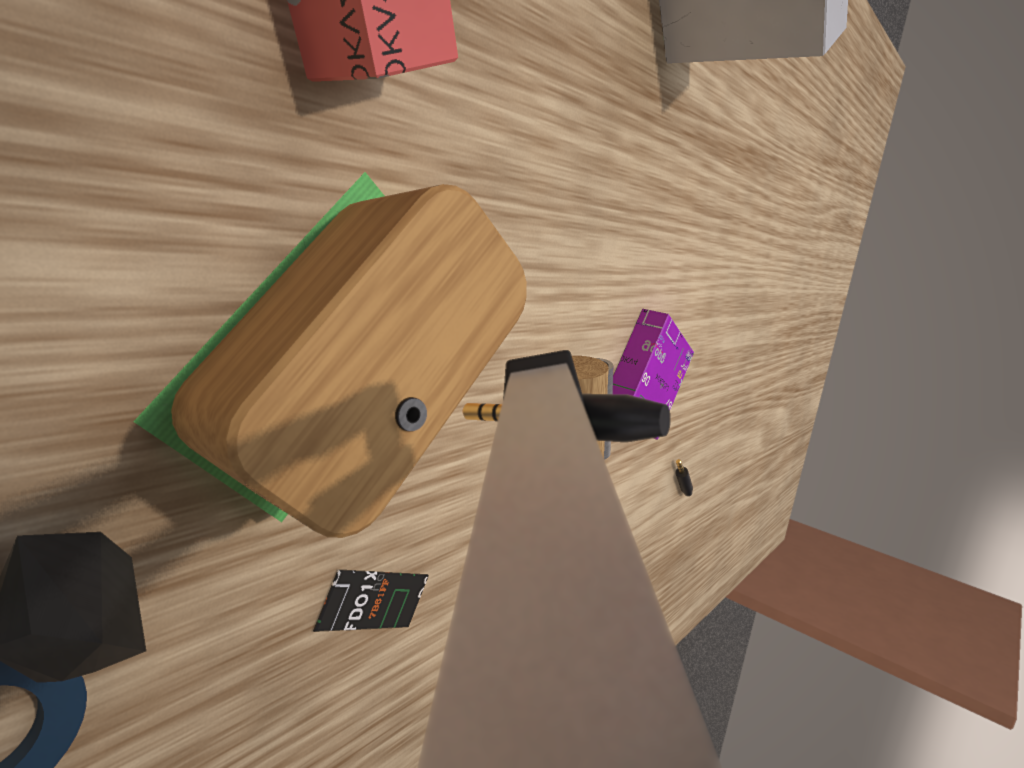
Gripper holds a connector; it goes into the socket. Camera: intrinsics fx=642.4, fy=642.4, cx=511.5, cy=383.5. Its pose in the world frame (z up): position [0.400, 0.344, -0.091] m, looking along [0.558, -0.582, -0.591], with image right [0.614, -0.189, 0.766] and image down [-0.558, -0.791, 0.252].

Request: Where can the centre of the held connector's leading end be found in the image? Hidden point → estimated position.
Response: (466, 411)
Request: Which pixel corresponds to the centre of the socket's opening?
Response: (413, 414)
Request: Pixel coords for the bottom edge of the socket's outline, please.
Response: (411, 423)
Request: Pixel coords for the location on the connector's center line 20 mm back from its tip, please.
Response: (550, 415)
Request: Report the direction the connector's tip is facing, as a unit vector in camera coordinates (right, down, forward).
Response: [-0.84, -0.01, 0.54]
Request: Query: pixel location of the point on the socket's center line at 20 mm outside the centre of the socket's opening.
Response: (464, 428)
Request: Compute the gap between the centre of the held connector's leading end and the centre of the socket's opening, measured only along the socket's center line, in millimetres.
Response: 22.7 mm
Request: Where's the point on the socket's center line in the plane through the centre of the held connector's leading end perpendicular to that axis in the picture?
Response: (472, 430)
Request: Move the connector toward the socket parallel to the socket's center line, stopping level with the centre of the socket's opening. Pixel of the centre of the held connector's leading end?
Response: (407, 397)
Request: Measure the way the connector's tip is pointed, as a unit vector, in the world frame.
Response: [-0.20, -0.15, -0.97]
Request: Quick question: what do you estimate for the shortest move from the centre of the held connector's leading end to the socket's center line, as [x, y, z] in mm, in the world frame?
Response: [-0.7, -4.5, 1.0]
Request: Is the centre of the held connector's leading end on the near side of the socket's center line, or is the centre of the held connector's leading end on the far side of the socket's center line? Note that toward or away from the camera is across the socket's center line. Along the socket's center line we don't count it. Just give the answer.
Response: Near side
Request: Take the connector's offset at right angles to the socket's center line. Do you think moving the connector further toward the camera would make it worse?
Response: Yes
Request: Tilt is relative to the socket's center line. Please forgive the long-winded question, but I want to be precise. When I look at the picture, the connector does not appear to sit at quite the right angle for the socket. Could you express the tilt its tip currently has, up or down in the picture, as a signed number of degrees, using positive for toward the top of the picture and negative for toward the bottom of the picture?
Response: -9°
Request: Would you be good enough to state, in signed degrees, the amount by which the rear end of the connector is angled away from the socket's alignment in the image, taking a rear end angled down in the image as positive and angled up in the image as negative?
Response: -9°
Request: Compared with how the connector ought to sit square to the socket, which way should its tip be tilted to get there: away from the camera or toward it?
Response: Away from the camera
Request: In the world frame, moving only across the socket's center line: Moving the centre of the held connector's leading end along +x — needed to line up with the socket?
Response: No
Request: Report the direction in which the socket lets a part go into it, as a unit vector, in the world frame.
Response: [0.07, -0.22, -0.97]
